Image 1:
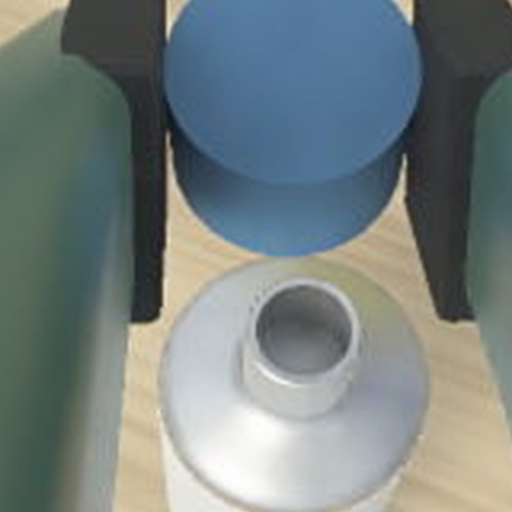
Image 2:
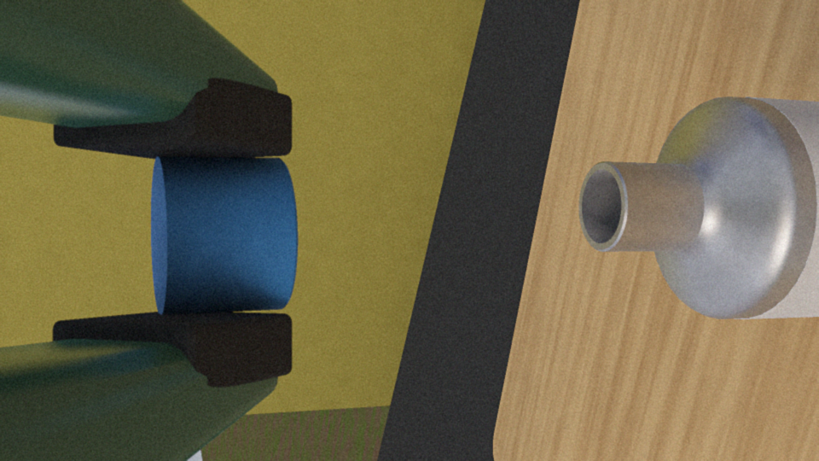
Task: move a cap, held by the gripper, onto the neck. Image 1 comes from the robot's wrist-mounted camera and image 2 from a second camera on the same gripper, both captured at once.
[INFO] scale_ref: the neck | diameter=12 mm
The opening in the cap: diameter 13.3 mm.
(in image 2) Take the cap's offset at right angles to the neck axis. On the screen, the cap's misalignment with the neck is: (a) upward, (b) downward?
(b) downward

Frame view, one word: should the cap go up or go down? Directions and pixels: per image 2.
up
